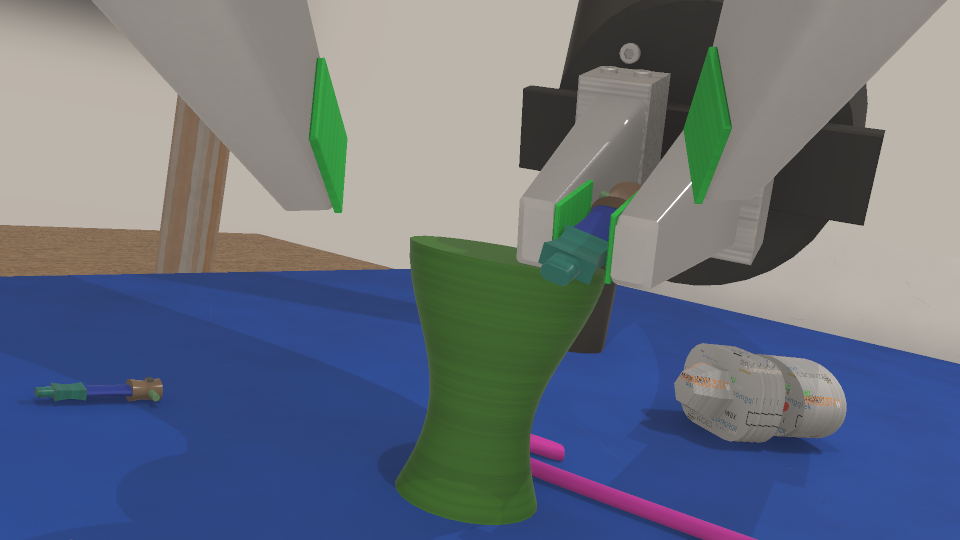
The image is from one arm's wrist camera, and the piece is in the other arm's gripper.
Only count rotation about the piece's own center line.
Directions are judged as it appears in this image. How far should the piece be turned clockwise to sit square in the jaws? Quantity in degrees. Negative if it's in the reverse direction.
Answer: -12

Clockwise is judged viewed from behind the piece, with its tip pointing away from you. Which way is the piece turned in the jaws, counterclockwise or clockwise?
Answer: Counterclockwise

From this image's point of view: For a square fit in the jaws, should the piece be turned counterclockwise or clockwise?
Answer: Counterclockwise
